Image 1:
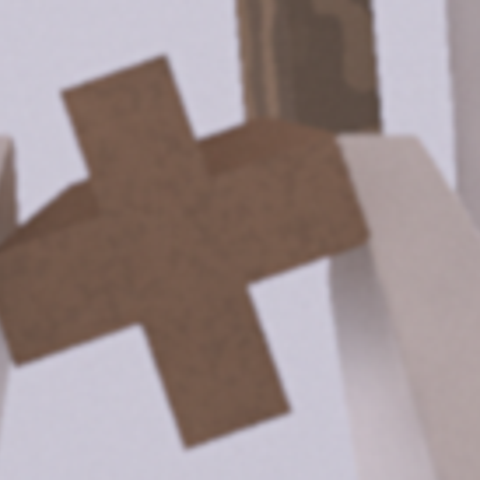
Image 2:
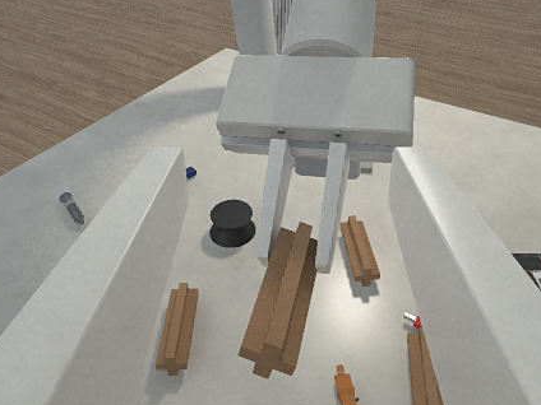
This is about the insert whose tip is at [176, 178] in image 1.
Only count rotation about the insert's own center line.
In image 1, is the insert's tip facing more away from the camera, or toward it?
away

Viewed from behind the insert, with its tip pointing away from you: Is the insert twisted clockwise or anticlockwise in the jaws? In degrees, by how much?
19° anticlockwise

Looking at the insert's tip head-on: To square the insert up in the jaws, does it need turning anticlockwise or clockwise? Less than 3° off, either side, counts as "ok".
anticlockwise
